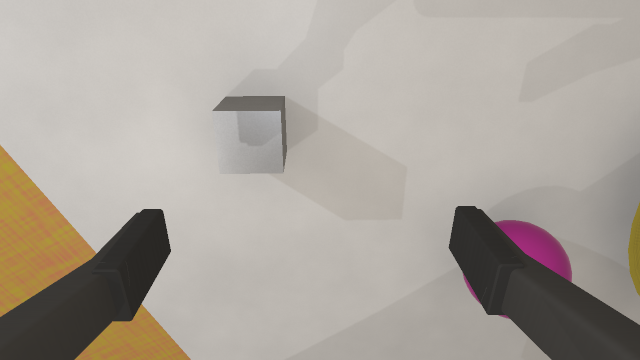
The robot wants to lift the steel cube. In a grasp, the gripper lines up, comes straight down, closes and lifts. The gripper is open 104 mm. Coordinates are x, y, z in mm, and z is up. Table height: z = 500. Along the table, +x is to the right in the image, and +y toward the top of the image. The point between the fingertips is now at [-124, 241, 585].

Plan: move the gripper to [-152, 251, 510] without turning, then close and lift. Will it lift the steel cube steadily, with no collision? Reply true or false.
true

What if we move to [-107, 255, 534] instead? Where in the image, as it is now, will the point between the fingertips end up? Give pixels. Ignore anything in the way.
[347, 144]

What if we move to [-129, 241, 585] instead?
[297, 229]

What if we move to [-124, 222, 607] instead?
[311, 311]

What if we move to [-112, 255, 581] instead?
[344, 189]

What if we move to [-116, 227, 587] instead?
[333, 261]

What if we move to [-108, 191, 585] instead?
[350, 328]

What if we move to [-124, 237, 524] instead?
[310, 171]

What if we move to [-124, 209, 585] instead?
[311, 296]
